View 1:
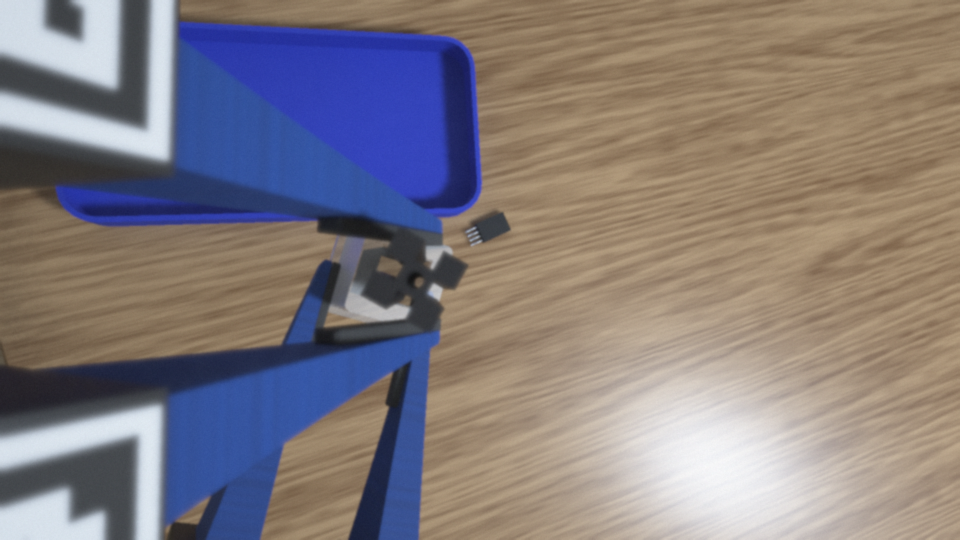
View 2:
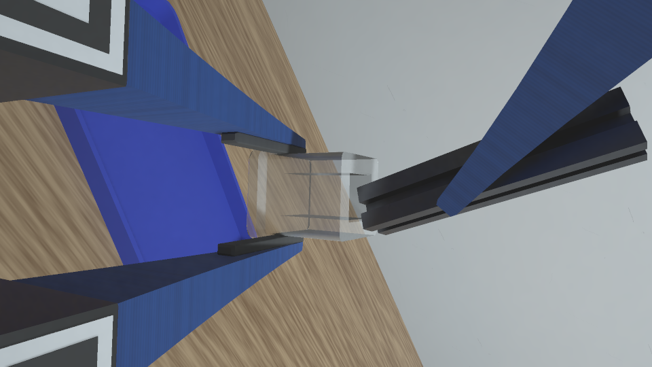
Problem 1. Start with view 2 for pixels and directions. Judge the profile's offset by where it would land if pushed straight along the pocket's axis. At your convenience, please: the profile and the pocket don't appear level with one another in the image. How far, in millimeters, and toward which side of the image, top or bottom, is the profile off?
Toward the bottom, 3.5 mm
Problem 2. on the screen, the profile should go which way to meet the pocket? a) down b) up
b
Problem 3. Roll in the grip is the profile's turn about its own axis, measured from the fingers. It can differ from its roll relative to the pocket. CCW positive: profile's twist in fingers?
-28°
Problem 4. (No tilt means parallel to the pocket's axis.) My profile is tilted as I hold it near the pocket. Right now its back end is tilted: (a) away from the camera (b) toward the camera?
b
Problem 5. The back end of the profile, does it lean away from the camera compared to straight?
No
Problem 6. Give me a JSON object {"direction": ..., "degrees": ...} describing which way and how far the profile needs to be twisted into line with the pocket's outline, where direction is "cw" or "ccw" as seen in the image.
{"direction": "ccw", "degrees": 13}
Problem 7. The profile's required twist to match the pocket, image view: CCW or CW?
CCW
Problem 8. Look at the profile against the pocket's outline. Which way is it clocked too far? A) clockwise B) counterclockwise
A
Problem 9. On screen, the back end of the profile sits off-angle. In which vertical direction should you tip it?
Down
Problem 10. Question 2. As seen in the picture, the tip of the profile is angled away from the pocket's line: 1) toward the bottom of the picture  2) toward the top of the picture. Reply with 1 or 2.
1
